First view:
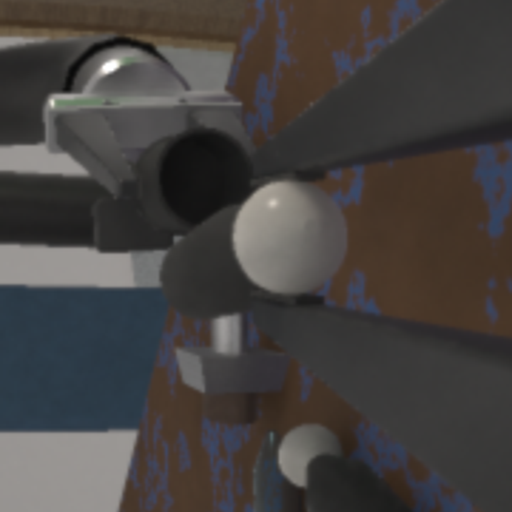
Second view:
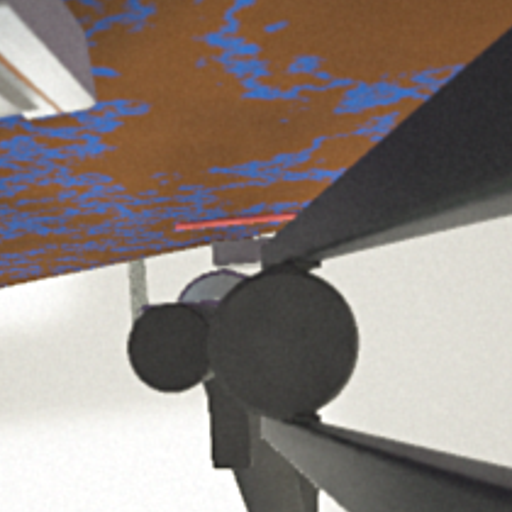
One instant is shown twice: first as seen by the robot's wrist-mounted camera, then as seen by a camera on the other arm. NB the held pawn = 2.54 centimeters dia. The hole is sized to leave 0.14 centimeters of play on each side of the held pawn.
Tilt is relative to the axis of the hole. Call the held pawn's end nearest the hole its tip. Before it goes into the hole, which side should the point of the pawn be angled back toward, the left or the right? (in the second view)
It should be angled back toward the right.
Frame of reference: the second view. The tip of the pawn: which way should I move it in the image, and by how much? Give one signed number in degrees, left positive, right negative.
-9°
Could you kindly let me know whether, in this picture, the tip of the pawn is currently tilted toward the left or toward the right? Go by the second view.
The tip is tilted toward the left.
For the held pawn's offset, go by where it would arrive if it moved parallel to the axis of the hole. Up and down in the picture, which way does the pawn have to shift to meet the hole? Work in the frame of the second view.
Up
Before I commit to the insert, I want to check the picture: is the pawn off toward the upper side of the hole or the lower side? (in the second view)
It's off toward the lower side in the picture.
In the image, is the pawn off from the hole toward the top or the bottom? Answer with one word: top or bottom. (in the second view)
bottom
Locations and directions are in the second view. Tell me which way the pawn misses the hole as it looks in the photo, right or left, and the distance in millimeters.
Left, 28.9 millimeters
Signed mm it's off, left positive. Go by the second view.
28.9 mm
